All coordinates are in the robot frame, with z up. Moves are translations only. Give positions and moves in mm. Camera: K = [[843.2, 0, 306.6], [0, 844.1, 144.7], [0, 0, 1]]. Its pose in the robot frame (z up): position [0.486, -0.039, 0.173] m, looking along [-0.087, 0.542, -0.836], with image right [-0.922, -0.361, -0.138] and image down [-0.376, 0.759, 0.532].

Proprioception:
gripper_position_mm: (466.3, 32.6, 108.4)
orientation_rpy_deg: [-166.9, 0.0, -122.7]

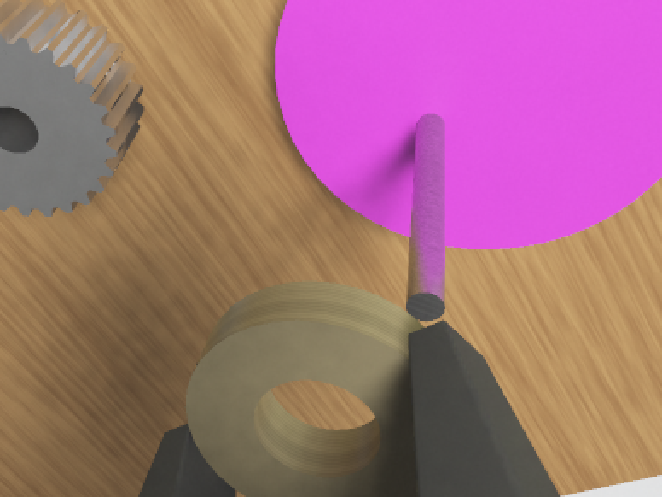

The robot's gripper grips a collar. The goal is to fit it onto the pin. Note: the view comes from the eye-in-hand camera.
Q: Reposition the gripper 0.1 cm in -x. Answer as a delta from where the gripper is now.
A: (-1.0, 0.0, 0.0)
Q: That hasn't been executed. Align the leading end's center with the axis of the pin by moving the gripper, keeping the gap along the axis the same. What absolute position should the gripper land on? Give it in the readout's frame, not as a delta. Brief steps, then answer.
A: Now at (466.3, 32.6, 108.4)
Move by (-19.8, 17.2, 0.0)
x: 466.3 - 19.8 = 446.5
y: 32.6 + 17.2 = 49.8
z: 108.4 + 0.0 = 108.4
Final answer: (446.5, 49.8, 108.4)
